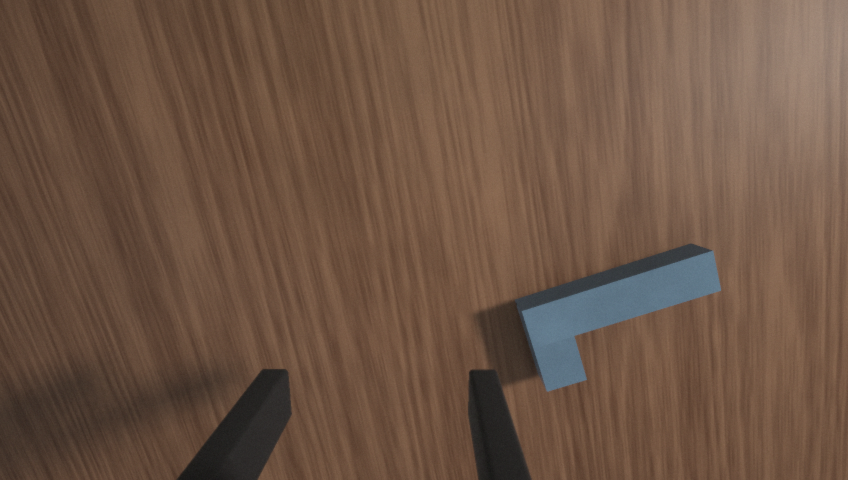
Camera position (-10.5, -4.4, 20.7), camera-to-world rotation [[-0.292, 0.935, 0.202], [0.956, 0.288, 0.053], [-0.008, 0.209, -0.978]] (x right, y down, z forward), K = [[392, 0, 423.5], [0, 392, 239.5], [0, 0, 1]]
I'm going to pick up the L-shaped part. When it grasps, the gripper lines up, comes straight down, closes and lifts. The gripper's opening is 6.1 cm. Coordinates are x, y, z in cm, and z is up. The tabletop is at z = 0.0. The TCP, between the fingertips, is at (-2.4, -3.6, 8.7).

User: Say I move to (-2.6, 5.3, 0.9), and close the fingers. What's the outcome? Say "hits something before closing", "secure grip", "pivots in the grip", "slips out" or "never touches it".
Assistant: secure grip

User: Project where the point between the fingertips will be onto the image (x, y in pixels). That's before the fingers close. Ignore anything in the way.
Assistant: (553, 349)
